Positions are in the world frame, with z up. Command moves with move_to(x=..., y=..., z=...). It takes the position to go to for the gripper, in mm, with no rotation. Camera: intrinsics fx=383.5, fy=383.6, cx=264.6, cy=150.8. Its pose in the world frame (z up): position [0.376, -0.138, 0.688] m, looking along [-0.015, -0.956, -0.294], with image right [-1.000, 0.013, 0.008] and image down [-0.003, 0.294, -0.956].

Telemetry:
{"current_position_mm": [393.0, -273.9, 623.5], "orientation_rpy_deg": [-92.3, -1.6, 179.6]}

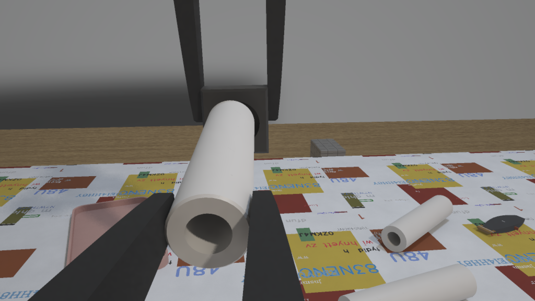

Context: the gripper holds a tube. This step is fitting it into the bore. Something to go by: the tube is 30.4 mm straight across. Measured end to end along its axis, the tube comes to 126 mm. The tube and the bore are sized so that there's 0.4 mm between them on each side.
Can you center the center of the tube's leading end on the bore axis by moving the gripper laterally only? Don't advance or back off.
move_to(x=390.1, y=-274.0, z=618.9)
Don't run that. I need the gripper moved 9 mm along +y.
move_to(x=393.0, y=-264.9, z=623.5)
